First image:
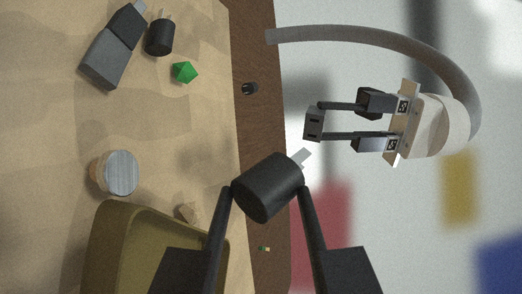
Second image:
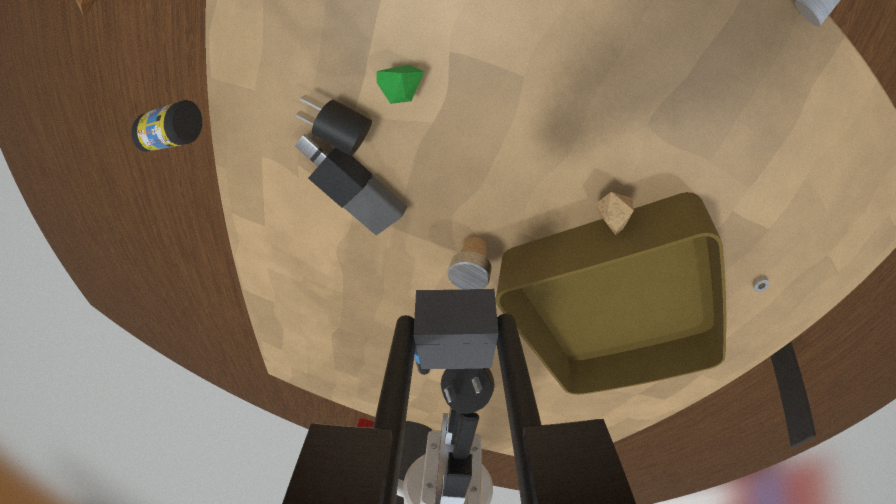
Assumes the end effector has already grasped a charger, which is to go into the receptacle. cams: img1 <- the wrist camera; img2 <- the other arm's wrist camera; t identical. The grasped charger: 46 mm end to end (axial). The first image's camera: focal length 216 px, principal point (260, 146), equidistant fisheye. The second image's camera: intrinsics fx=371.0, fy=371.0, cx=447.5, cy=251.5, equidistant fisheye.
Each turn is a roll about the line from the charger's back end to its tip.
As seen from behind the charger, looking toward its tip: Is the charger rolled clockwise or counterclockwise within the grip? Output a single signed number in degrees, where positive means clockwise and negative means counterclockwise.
+15.2

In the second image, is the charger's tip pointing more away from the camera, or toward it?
Toward

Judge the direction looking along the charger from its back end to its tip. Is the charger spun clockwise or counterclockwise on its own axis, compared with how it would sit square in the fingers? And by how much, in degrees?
15.2° clockwise

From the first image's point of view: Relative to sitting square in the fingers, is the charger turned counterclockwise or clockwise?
Clockwise

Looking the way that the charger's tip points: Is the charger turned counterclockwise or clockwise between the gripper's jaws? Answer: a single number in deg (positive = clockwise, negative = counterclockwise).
+15.2
